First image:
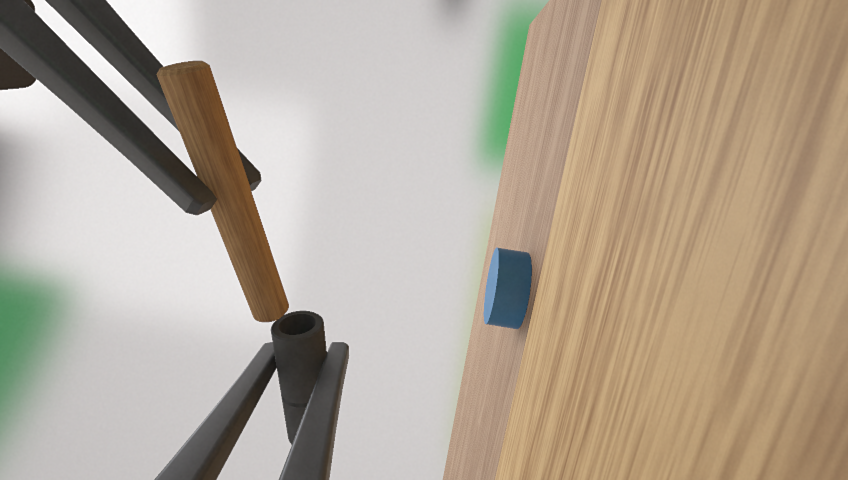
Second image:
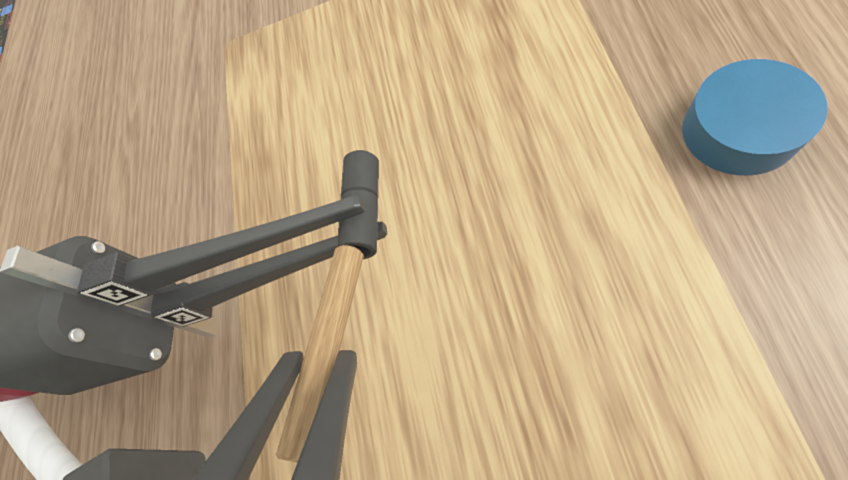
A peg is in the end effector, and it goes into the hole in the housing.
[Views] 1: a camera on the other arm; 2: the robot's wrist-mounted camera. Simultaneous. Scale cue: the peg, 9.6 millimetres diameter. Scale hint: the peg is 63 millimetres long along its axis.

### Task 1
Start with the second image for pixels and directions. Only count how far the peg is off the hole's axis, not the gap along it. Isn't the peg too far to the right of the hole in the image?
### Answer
No

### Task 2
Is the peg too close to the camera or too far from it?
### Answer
Too close

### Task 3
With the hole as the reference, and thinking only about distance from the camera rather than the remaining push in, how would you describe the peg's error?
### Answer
Closer to the camera than the target

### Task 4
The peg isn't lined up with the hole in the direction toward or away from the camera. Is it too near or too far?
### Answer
Too near

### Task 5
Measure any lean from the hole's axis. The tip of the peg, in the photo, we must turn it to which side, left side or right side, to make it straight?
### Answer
left

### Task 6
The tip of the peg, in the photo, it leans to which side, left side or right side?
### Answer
right
